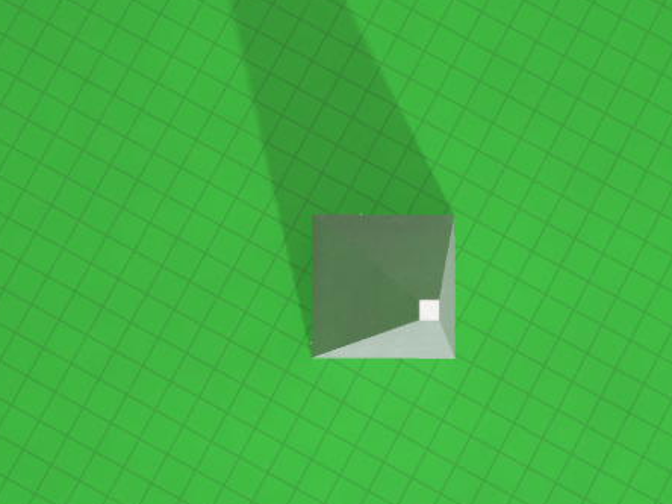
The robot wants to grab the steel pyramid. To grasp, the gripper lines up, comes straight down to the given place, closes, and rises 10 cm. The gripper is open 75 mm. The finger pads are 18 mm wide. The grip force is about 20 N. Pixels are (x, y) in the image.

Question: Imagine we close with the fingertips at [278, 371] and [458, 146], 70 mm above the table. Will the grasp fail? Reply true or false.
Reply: true
